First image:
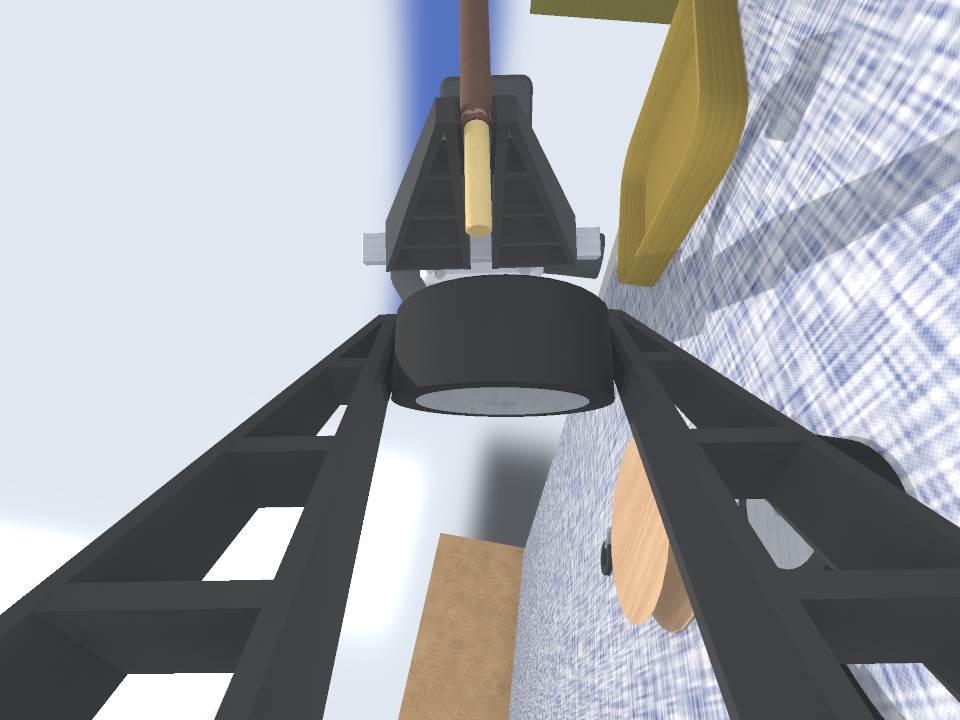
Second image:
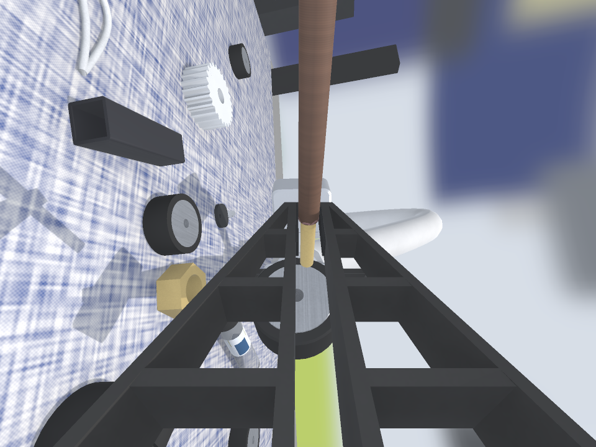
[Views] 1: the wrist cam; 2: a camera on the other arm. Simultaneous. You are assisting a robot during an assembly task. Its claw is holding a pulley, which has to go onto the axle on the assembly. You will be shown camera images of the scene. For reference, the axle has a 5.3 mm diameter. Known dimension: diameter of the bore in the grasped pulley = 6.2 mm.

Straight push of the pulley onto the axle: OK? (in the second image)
No. Move the pulley 3.9 mm right and 5.7 mm farther from the camera. Then guide it straight on.
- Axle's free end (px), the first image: (478, 231)
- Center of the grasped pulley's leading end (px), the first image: (501, 318)
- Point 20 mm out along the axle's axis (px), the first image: (480, 327)
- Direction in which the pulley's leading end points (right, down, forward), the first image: [0.01, -0.97, 0.25]
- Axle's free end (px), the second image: (306, 262)
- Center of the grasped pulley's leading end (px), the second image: (296, 295)
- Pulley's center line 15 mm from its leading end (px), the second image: (297, 311)
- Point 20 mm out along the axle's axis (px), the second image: (305, 288)
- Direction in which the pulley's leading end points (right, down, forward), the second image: [-0.03, -0.70, -0.72]
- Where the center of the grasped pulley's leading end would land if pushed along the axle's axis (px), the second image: (296, 274)
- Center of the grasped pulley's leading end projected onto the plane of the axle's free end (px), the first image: (498, 245)
